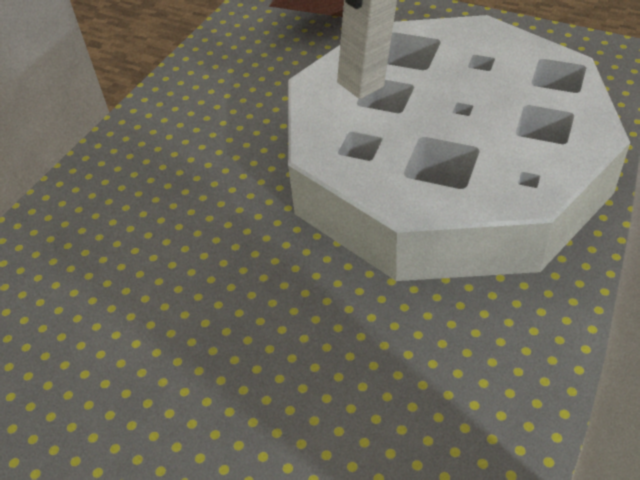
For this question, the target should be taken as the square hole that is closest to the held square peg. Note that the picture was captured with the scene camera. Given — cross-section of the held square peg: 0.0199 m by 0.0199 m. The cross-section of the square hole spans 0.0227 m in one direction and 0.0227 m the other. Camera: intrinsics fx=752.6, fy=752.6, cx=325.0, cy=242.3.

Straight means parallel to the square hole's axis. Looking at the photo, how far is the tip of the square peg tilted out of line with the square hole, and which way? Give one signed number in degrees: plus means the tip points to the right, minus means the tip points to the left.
-7°
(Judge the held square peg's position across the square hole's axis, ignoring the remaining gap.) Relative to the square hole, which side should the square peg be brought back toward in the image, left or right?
Left
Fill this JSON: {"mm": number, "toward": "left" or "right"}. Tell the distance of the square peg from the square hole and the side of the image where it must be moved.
{"mm": 1.3, "toward": "left"}
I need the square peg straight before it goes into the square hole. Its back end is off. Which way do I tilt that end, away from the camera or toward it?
Away from the camera.
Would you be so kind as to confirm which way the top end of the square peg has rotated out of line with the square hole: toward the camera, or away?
Toward
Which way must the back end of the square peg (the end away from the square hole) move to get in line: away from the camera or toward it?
Away from the camera
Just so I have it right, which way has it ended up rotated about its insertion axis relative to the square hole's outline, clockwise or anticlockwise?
Clockwise
